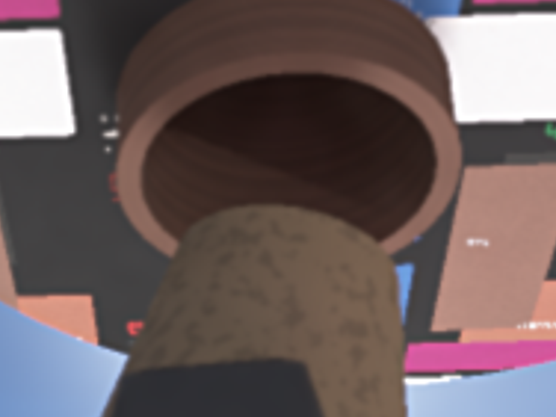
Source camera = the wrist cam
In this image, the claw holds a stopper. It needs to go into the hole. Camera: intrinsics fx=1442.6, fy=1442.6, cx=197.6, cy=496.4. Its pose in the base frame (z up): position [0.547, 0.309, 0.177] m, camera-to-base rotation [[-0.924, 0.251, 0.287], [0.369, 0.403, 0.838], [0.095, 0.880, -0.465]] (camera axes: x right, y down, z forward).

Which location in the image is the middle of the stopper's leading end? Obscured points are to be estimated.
(286,276)
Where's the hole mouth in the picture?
(288,179)
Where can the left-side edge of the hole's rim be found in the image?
(141,191)
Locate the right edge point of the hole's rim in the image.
(437,167)
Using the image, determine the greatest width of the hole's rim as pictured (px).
297 px
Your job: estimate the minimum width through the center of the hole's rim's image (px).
195 px
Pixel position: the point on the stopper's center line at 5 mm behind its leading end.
(278,319)
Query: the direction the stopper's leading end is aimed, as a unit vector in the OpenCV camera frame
[0.18, -0.89, 0.42]
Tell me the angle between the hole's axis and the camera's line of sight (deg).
50 degrees
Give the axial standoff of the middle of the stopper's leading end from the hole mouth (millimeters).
11.3 mm
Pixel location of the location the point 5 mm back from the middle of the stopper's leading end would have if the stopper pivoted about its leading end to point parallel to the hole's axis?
(289,318)
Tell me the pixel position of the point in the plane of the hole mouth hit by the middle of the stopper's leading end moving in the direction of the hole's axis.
(281,183)
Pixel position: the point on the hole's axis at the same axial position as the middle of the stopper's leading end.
(294,271)
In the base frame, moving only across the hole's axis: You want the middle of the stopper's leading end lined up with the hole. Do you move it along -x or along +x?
-x
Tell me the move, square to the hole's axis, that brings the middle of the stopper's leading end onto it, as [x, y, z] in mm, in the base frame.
[-0.9, -0.4, 0.1]
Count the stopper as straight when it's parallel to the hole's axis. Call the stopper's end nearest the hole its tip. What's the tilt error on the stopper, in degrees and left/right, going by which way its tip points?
12° right
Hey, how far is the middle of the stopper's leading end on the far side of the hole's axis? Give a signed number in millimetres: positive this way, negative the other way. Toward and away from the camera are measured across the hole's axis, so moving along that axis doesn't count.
0.6
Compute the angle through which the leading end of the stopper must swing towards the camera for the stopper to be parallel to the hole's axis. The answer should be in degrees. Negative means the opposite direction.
-1
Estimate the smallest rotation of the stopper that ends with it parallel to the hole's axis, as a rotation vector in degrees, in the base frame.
[-2, -12, 0]
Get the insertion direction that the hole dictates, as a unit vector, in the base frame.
[-0.07, 0.03, -1.00]
